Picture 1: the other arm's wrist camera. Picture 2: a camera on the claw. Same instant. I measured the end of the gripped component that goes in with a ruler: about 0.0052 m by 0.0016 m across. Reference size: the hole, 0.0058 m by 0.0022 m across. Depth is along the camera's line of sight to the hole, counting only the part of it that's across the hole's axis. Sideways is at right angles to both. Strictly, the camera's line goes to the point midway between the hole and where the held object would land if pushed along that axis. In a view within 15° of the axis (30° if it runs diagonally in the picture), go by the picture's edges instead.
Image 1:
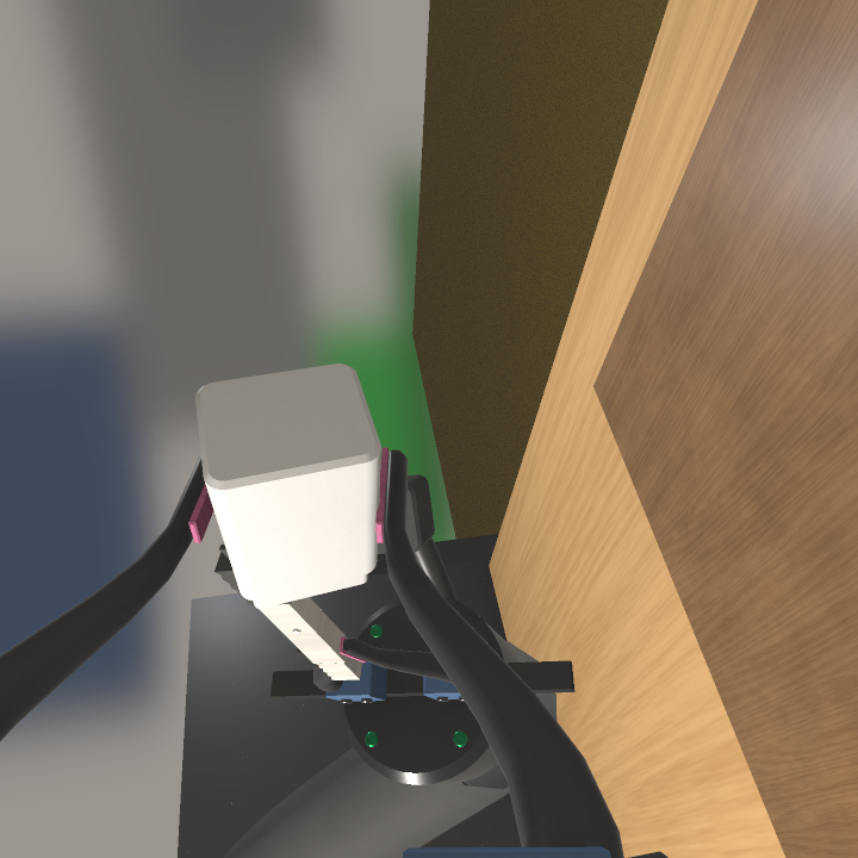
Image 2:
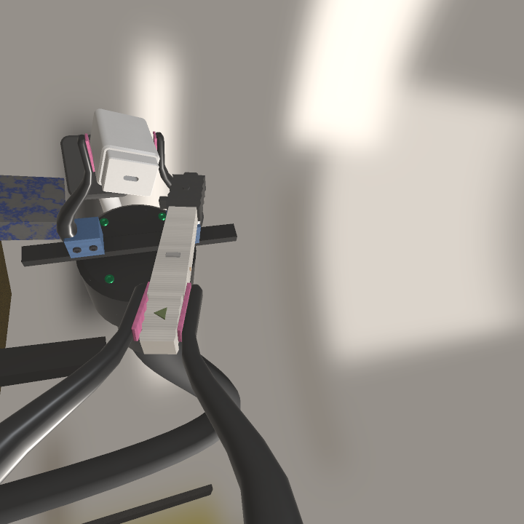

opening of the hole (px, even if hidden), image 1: (305, 557)
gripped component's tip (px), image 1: (229, 546)
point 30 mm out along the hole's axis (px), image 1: (314, 627)
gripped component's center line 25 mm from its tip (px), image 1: (281, 599)
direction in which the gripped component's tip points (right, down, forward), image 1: [-0.28, -0.65, -0.71]
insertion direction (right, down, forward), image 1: [0.08, -0.65, -0.75]
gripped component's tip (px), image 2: (191, 174)
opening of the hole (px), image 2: (131, 178)
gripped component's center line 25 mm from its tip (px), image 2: (182, 221)
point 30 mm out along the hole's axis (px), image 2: (144, 227)
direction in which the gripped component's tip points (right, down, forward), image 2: [-0.01, -0.74, 0.67]
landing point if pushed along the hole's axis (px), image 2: (177, 144)
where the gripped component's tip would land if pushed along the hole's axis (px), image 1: (212, 490)
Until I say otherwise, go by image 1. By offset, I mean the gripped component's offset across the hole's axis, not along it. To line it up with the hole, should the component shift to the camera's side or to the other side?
the camera's side
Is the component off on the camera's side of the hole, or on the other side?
the other side
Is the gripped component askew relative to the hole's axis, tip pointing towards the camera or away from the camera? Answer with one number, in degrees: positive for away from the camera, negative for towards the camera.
9
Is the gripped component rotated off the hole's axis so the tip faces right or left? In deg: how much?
19° left
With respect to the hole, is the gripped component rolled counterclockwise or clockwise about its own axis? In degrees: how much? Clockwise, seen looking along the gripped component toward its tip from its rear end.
22° counterclockwise
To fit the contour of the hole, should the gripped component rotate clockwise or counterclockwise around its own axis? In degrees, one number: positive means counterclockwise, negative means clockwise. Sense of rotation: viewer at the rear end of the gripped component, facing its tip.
-22
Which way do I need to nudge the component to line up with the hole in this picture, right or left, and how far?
Right, 13.1 mm
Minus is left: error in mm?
-13.1 mm
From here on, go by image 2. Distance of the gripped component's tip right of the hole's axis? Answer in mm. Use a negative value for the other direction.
21.4
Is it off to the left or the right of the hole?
right
